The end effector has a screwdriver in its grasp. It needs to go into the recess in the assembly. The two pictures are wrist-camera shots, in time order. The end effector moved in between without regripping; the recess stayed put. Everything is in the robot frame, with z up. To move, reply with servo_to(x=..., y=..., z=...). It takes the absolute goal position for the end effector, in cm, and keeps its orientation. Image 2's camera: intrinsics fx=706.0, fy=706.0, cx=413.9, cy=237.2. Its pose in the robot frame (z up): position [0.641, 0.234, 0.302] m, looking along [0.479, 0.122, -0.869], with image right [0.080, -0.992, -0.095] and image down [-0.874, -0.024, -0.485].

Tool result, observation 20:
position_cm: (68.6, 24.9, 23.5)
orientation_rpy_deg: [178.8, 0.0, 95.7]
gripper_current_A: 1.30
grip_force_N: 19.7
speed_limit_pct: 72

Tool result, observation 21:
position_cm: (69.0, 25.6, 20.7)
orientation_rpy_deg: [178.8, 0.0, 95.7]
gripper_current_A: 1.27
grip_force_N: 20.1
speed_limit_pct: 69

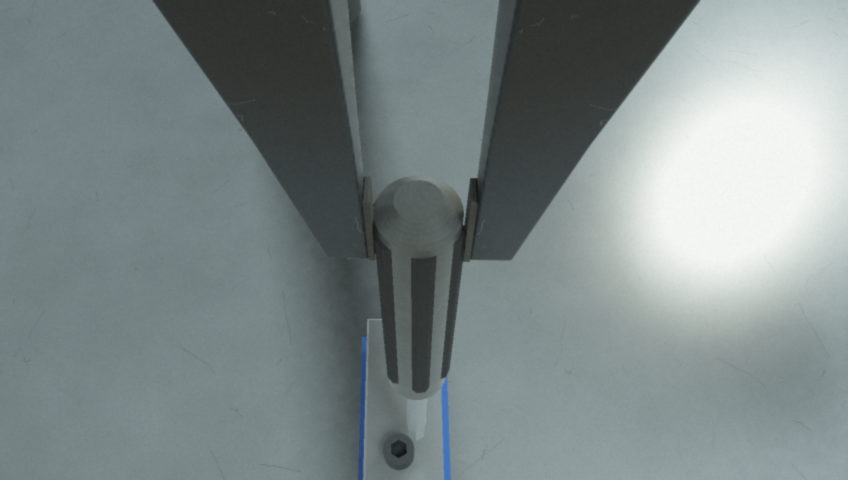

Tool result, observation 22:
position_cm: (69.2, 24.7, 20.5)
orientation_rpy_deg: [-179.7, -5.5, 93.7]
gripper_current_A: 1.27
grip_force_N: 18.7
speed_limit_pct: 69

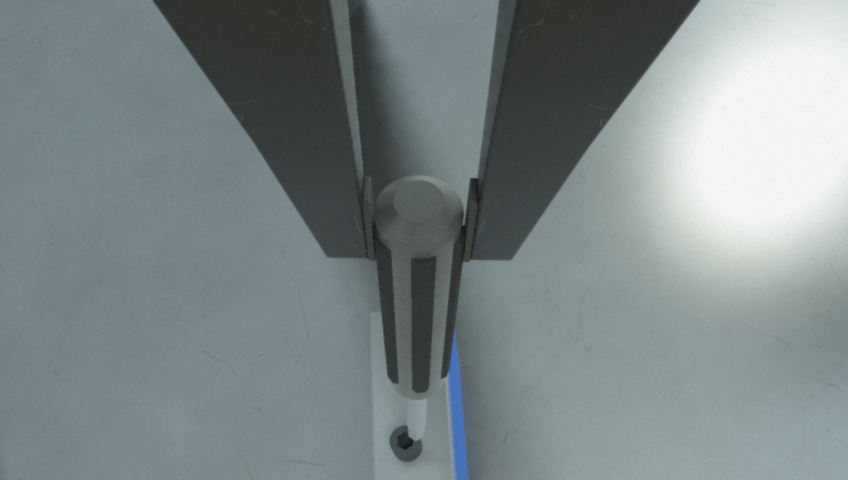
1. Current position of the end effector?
(69.2, 24.7, 20.5)

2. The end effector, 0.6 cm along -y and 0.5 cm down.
servo_to(x=69.2, y=24.1, z=20.0)

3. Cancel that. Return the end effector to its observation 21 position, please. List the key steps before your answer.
Now at (69.2, 24.7, 20.5)
Move by (-0.2, 0.9, 0.2)
x: 69.2 - 0.2 = 69.0
y: 24.7 + 0.9 = 25.6
z: 20.5 + 0.2 = 20.7
Answer: servo_to(x=69.0, y=25.6, z=20.7)
